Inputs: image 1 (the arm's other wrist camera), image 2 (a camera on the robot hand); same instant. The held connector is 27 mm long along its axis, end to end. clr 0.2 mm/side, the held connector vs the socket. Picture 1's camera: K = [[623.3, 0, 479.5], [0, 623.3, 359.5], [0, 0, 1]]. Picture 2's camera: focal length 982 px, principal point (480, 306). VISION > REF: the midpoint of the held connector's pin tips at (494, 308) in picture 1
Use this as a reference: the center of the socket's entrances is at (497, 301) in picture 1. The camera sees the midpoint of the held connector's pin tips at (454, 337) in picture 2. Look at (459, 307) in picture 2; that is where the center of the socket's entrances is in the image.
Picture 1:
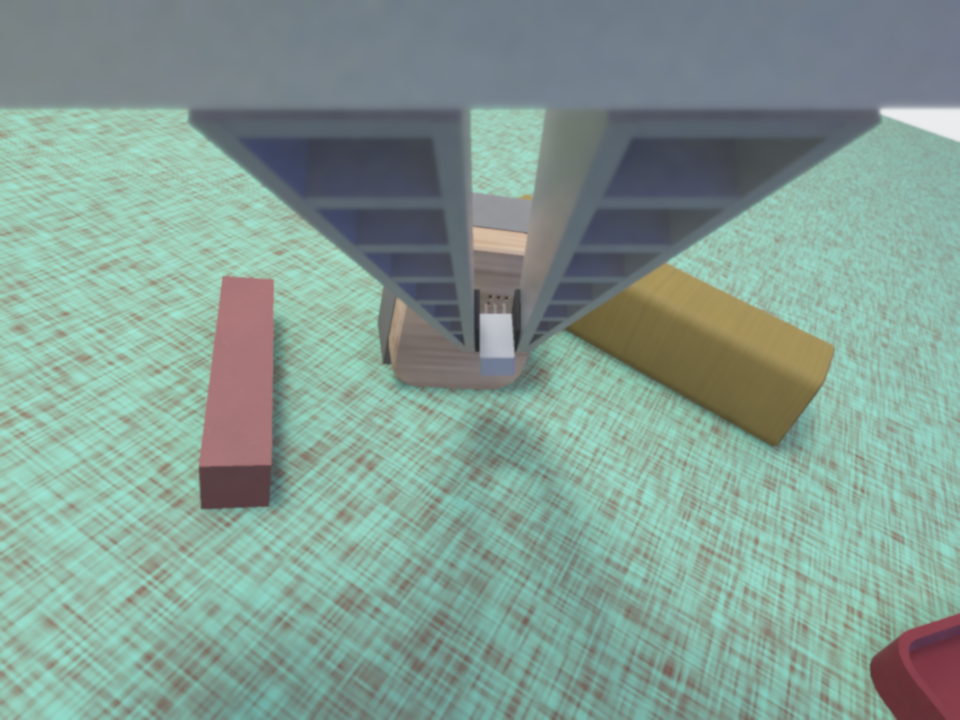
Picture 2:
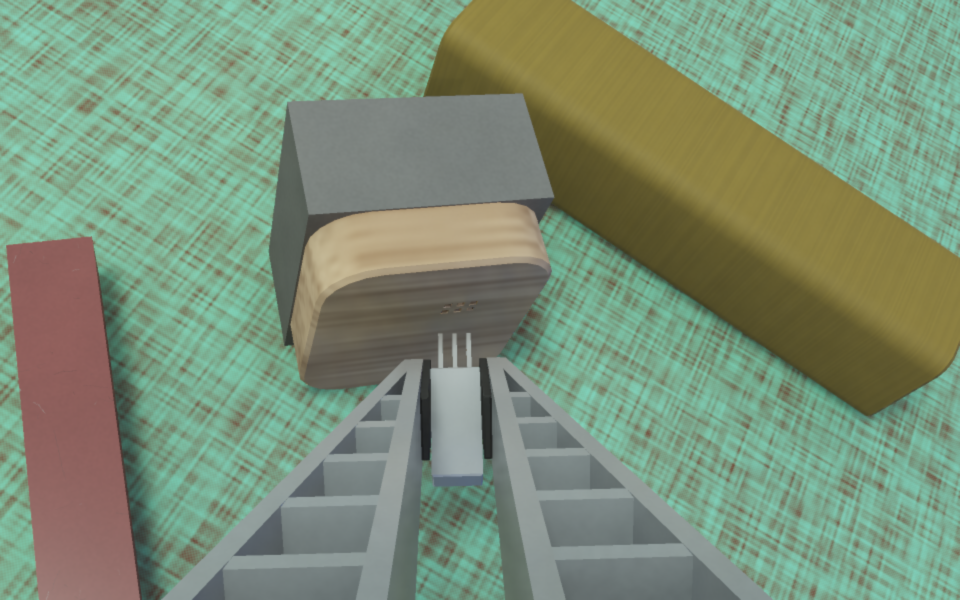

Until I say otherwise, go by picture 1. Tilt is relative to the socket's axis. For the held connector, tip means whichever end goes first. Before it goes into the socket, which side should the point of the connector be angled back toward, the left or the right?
It should be angled back toward the left.
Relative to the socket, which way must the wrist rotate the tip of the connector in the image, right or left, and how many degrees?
Left, 10 degrees
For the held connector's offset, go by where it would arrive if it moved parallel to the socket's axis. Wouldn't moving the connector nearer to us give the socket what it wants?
No
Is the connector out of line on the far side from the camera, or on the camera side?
On the camera side, 3.1 mm.
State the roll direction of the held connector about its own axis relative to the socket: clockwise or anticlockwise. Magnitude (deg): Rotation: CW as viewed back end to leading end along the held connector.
Anticlockwise, 13°
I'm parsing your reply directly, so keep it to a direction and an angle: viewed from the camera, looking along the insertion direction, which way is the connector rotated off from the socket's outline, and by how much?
counterclockwise 13°
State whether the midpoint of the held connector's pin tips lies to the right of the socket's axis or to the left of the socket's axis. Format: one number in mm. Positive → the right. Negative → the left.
-1.5
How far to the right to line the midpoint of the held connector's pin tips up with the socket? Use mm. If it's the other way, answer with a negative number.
+1.5
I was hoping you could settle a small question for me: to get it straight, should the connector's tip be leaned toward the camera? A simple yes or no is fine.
Yes
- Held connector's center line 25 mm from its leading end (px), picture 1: (496, 361)
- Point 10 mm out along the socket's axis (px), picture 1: (505, 321)
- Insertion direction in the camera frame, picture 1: [-0.20, -0.64, 0.74]
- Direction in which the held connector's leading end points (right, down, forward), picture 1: [0.00, -0.61, 0.80]
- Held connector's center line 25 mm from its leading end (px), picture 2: (457, 469)
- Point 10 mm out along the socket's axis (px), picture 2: (471, 356)
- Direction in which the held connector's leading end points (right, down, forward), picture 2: [-0.03, -0.89, 0.46]
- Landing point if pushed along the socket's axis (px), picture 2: (446, 304)
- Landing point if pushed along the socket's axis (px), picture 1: (489, 295)
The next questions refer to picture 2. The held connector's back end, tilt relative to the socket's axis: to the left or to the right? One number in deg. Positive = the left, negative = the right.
+11
